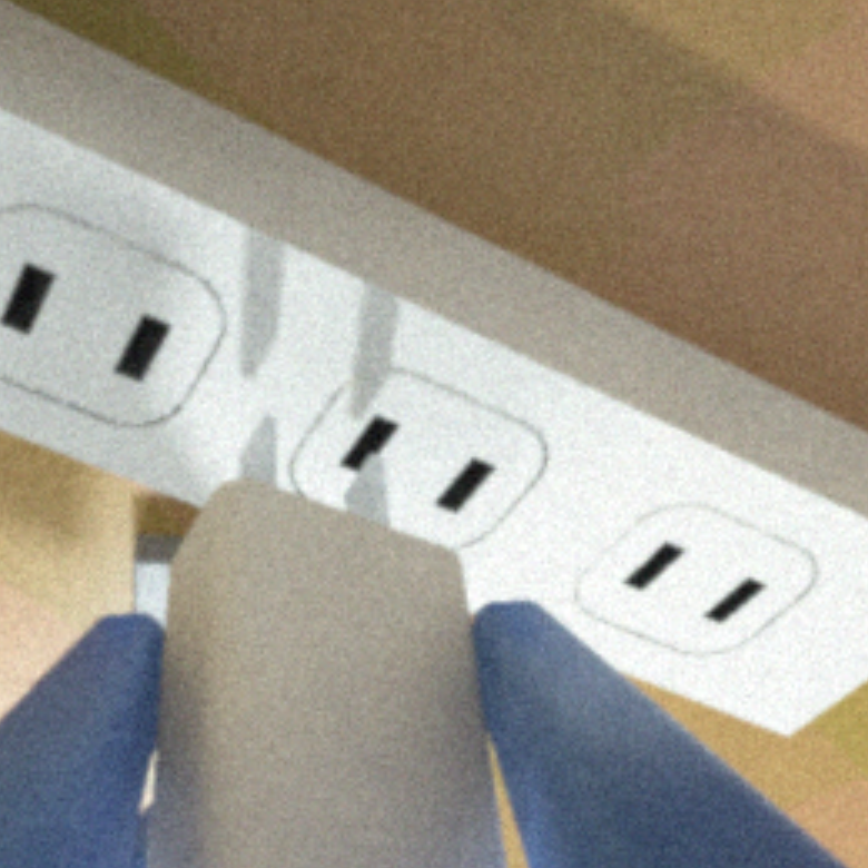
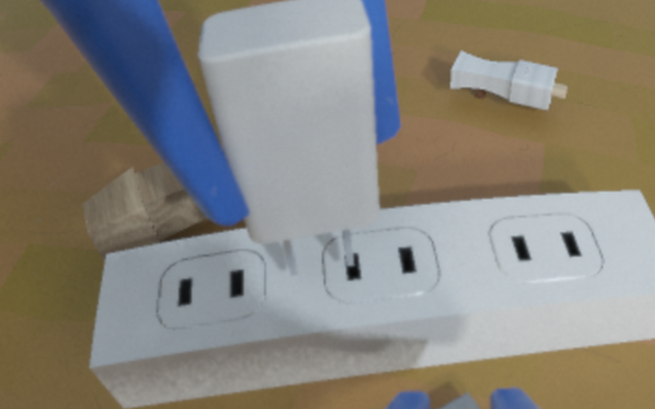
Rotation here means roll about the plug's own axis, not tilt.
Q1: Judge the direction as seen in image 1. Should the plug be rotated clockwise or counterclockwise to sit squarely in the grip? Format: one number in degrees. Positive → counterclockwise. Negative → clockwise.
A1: +28

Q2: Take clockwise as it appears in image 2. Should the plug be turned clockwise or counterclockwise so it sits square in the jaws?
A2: Counterclockwise

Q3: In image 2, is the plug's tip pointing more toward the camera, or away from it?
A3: Away

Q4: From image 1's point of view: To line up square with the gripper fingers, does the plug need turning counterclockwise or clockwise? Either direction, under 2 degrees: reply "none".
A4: Counterclockwise

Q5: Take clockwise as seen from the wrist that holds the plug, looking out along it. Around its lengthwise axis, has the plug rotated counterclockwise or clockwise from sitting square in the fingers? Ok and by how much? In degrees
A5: 28 degrees clockwise
